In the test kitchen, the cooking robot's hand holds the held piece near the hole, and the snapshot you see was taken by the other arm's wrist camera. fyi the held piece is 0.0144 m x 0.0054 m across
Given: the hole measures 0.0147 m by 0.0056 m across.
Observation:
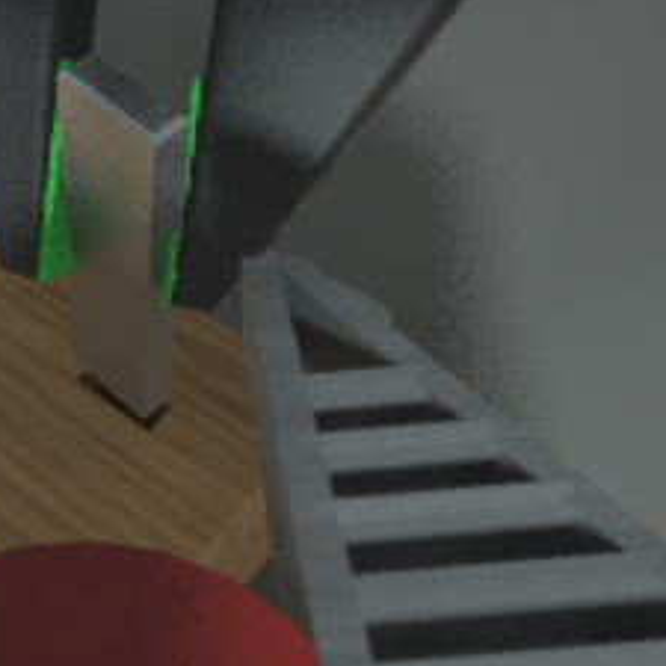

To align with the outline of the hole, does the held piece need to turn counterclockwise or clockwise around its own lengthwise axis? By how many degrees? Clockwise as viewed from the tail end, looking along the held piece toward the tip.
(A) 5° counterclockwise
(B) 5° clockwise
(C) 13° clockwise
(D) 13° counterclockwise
A
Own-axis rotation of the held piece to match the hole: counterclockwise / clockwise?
counterclockwise
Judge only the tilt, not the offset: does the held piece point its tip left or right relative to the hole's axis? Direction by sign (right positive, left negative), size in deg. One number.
-3
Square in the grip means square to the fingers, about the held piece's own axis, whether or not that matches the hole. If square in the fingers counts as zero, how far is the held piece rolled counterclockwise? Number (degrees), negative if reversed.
-27
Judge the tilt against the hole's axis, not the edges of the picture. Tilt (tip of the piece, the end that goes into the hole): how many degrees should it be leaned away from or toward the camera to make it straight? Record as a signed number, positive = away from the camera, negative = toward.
-2°
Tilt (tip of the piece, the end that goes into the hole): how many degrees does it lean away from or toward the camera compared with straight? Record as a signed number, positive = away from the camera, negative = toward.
2°
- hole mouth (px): [123, 392]
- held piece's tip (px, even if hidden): [121, 381]
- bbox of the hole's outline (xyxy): [74, 356, 173, 431]
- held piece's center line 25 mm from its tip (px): [122, 278]
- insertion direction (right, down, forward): [0.03, 0.55, 0.84]
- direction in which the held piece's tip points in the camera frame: [-0.02, 0.52, 0.86]
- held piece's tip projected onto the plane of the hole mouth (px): [122, 393]
